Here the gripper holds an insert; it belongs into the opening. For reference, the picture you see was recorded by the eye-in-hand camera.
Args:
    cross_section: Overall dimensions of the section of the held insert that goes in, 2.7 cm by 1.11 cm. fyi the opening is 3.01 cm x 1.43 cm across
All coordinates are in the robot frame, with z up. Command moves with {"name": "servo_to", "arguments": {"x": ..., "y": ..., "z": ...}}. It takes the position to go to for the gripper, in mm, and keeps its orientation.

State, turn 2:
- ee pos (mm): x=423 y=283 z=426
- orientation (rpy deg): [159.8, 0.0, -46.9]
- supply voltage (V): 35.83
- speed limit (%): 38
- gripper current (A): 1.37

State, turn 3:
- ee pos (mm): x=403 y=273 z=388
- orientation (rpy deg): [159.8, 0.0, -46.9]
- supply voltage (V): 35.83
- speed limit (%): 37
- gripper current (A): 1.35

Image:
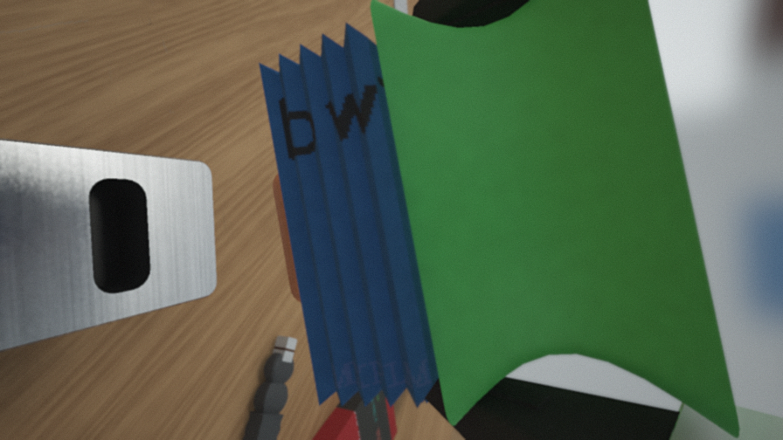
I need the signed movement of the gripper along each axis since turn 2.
x=-20 y=-10 z=-38
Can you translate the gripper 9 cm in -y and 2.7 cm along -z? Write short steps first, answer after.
Now at x=403 y=273 z=388
Move by x=0 y=-90 z=-27
x: 403 + 0 = 403
y: 273 - 90 = 183
z: 388 - 27 = 361
So: {"name": "servo_to", "arguments": {"x": 403, "y": 183, "z": 361}}
